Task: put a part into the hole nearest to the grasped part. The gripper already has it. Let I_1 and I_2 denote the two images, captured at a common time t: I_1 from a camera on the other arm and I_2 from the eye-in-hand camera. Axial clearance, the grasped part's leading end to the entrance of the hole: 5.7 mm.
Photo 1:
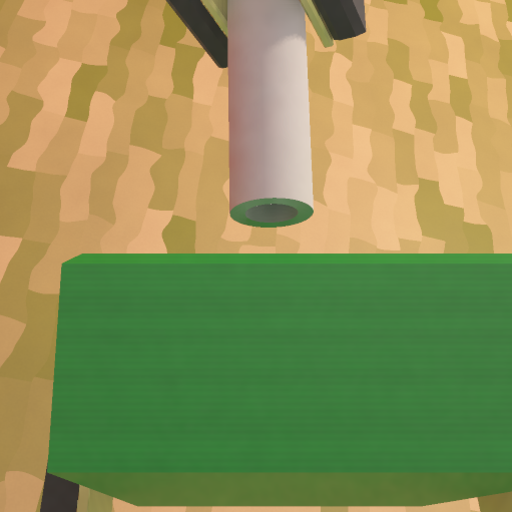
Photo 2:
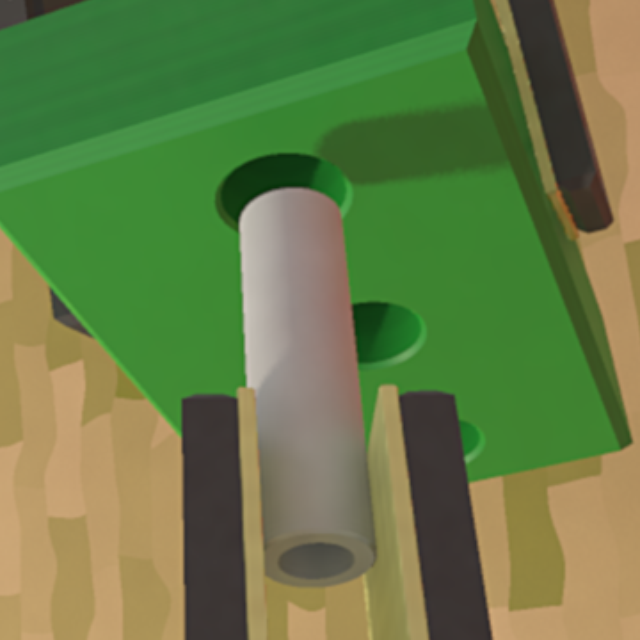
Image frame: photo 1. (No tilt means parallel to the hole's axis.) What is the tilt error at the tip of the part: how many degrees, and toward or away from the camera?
2° away from the camera
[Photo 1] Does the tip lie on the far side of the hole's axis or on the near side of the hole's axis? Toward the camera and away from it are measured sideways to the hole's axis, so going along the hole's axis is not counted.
near side
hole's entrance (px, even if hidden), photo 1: (288, 290)
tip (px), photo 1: (271, 213)
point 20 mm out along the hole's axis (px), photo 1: (283, 90)
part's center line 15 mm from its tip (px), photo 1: (267, 58)
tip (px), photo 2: (290, 222)
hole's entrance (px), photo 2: (283, 198)
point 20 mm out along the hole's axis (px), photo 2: (300, 430)
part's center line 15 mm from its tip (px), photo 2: (304, 401)
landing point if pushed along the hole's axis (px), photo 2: (286, 162)
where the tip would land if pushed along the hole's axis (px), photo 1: (272, 276)
